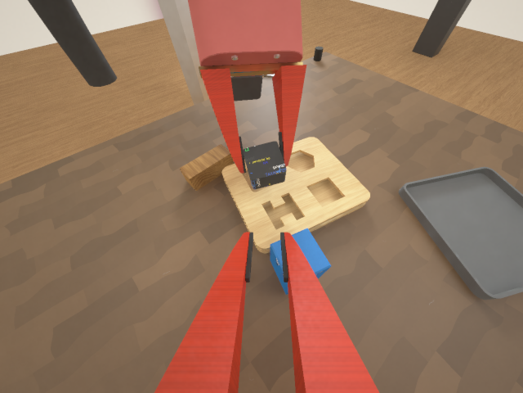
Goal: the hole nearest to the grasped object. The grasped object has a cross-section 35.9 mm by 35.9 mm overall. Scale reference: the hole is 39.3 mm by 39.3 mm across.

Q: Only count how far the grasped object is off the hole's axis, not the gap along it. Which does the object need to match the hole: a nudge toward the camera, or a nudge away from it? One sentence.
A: It needs a nudge away from the camera.

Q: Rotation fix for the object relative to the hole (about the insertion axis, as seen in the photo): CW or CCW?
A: CCW

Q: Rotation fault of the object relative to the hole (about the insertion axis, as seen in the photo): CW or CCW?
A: CW

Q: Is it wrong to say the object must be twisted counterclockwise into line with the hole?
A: No

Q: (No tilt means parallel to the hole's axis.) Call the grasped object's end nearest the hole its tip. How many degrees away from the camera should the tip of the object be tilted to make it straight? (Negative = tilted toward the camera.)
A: -14°

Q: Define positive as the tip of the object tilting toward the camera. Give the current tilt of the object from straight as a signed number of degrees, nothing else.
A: -14

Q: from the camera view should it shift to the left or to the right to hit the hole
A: to the left

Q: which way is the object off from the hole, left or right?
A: right

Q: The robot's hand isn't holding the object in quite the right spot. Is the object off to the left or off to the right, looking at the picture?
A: It's off to the right.
